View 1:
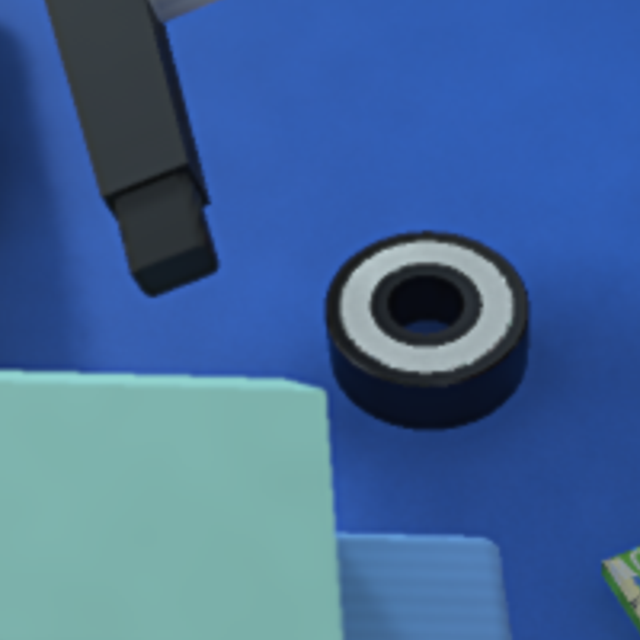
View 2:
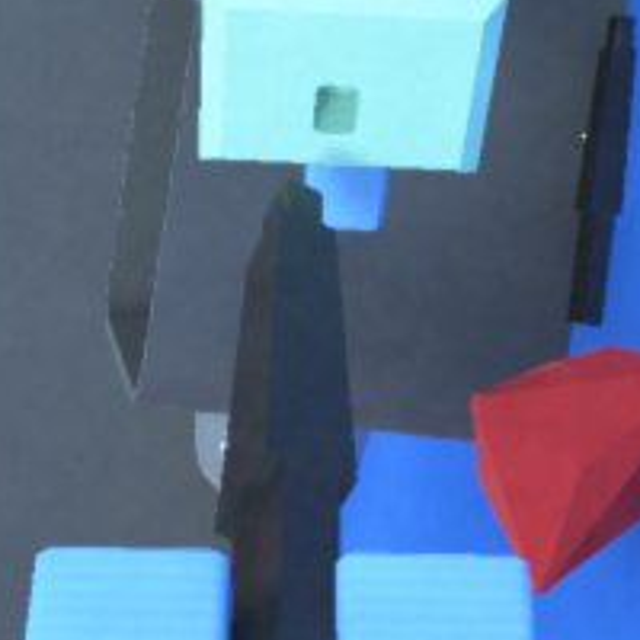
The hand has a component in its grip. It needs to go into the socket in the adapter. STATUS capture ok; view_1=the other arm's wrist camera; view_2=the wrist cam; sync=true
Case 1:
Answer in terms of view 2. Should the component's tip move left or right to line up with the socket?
right
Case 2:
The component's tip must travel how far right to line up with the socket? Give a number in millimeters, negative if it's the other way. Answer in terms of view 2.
3.6
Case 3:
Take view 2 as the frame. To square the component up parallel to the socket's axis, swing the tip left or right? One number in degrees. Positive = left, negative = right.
0
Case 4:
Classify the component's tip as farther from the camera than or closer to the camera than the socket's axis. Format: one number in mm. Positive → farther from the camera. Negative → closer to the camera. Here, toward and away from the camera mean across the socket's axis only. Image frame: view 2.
0.3
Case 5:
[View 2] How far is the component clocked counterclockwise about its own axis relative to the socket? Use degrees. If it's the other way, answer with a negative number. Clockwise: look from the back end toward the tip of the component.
-22
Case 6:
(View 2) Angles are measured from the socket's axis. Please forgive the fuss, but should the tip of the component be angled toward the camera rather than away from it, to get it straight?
Yes
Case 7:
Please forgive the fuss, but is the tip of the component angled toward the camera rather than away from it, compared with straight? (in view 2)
No
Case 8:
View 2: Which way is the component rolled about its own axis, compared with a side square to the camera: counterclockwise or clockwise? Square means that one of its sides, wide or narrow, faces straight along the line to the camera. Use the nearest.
clockwise
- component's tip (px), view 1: x=176, y=271
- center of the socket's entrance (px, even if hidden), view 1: x=162, y=472
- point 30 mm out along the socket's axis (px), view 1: x=167, y=93
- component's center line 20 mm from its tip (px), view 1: x=113, y=40
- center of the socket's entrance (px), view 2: x=336, y=110
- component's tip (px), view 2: x=292, y=208
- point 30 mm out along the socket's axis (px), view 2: x=340, y=384
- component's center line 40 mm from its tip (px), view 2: x=283, y=567
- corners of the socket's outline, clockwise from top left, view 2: x=316, y=84, x=361, y=86, x=355, y=135, x=311, y=133
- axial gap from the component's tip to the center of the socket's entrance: 11.6 mm
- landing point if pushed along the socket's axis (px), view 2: x=293, y=113
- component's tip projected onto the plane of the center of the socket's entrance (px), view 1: x=175, y=438
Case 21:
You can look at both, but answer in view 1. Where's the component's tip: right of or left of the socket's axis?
right
